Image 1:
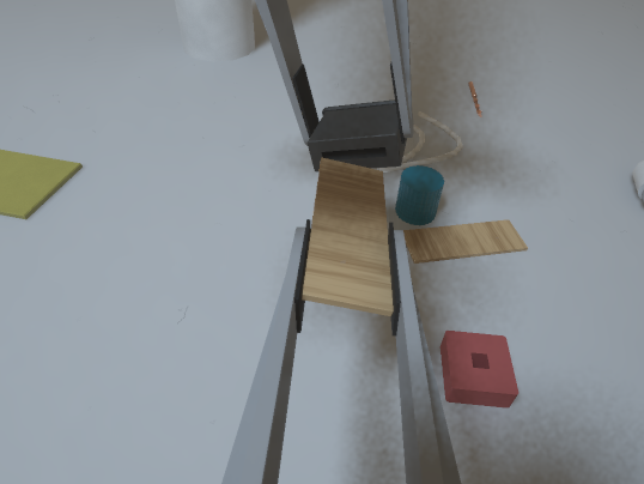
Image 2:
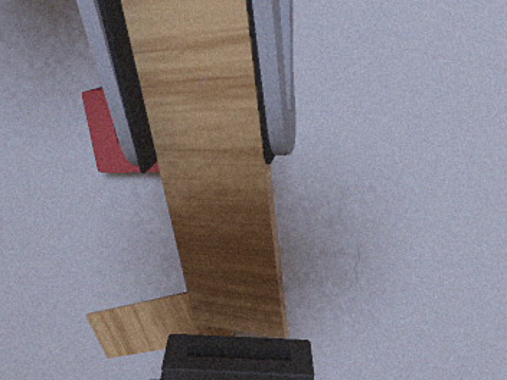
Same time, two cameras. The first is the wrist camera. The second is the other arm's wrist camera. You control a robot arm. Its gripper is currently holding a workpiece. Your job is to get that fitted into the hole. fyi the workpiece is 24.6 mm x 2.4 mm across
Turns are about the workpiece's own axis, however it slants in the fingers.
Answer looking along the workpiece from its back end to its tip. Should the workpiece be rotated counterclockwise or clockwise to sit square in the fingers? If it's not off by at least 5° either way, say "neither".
Counterclockwise
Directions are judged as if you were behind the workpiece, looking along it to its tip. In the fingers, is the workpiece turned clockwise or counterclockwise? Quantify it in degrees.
13° clockwise
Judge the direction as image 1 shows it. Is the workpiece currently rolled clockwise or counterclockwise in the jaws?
Clockwise
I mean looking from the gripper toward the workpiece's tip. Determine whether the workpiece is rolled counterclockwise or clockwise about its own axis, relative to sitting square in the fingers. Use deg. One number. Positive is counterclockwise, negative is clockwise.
-13
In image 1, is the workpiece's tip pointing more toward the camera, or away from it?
Away
